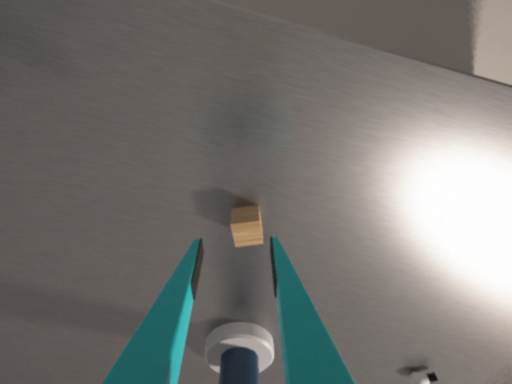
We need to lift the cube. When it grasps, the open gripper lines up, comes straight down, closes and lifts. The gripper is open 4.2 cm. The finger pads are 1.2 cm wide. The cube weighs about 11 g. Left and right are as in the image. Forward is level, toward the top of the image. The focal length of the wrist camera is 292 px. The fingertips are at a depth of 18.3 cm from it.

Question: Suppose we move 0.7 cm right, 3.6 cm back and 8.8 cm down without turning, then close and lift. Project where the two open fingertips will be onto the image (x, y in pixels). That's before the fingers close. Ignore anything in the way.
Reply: [226, 214] and [270, 213]

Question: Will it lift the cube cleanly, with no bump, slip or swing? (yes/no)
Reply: yes
